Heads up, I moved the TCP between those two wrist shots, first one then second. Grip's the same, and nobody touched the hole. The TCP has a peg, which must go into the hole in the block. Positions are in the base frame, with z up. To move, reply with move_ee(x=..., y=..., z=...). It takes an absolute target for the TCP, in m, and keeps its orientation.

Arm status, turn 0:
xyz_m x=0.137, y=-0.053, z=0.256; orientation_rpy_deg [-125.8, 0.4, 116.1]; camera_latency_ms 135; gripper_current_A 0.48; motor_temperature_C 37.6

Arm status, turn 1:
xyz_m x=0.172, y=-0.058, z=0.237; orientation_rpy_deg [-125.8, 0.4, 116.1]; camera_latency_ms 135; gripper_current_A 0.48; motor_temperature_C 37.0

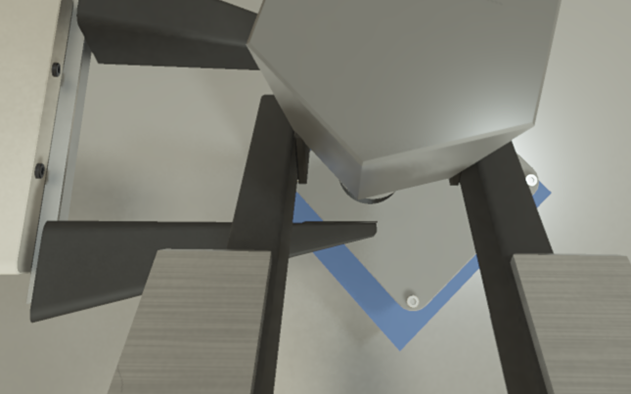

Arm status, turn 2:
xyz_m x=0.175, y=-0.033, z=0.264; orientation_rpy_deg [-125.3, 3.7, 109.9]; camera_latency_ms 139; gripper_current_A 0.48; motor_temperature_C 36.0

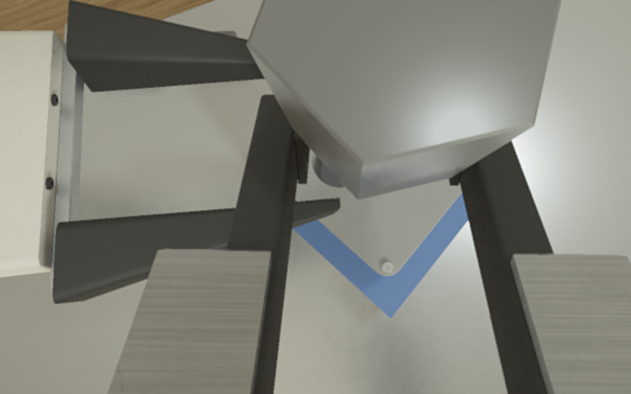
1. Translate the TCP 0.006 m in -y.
move_ee(x=0.175, y=-0.039, z=0.264)
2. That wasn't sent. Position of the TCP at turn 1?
x=0.172, y=-0.058, z=0.237
